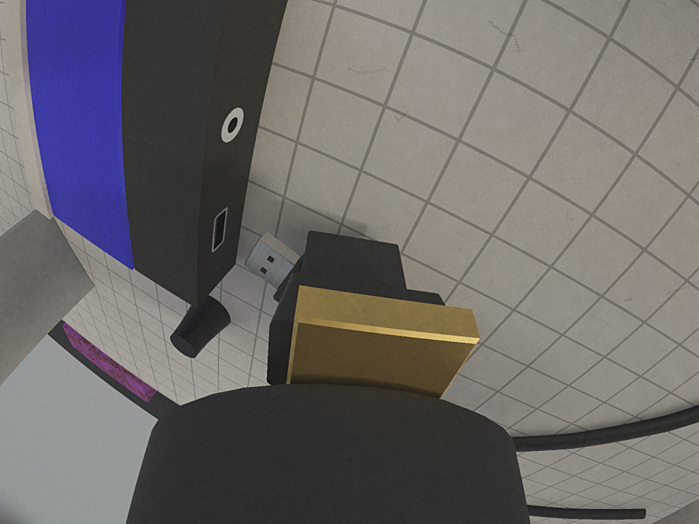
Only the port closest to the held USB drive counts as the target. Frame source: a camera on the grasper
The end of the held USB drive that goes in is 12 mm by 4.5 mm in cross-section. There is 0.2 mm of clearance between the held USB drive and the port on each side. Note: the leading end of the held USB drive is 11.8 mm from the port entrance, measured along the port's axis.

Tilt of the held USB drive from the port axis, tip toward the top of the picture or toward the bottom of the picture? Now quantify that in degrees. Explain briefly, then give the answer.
Tip at (254, 248)
10 mm back along its center line: (283, 269)
If it were straight, that would be at (285, 264)
The difference has a component of 5.3 px toward the bottom of the picture
At about 3.64 px/mm, that's 5.3 / 3.64 = 1.5 mm
Its back end leans asin(1.5 / 10) = 9° that way, so its tip points toward the top of the picture
Answer: 9° up

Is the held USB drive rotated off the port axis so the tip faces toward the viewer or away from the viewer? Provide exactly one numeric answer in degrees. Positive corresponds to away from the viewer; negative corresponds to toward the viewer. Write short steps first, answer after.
Tip at (254, 248)
10 mm back along its center line: (283, 269)
If it were straight, that would be at (285, 264)
The difference has a component of 1.4 px away from the viewer
At about 0.71 px/mm, that's 1.4 / 0.71 = 2.0 mm
Its back end leans asin(2.0 / 10) = 12° that way, so its tip points toward the viewer
Answer: -12

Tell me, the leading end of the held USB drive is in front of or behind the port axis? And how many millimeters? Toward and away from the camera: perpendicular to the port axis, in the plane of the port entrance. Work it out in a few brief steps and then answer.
Tip at (254, 248), port at (219, 230)
Gap along the axis ≈ 11.8 mm
Pushed straight in, it lands at (219, 229)
Its miss has a component of 0.0 px away from the viewer
Scale that way ≈ 1.31 px/mm
Offset = 0.0 / 1.31 = 0.0 mm
Answer: 0.0 mm

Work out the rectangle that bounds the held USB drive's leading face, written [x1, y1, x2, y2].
[243, 230, 266, 265]

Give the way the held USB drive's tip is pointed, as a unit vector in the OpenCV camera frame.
[-0.80, -0.59, -0.12]
